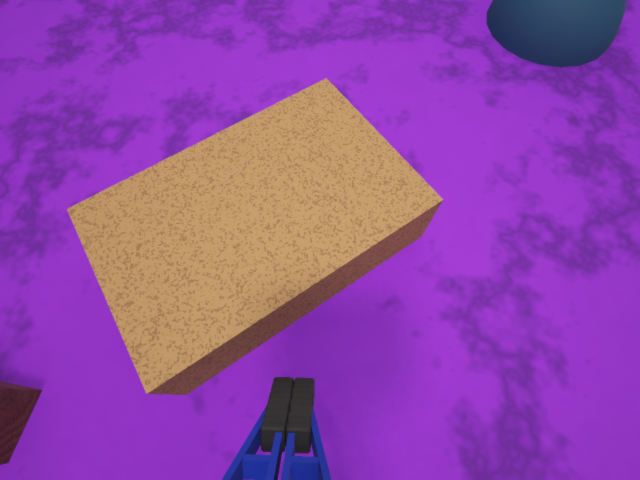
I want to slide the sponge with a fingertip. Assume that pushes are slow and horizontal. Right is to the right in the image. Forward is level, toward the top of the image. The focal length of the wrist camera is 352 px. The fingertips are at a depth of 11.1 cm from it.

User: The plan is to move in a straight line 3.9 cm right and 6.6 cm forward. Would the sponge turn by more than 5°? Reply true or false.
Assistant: true

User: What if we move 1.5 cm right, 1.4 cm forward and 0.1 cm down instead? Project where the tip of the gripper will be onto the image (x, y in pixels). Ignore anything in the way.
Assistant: (341, 341)

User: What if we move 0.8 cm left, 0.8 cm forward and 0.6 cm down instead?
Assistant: (272, 362)
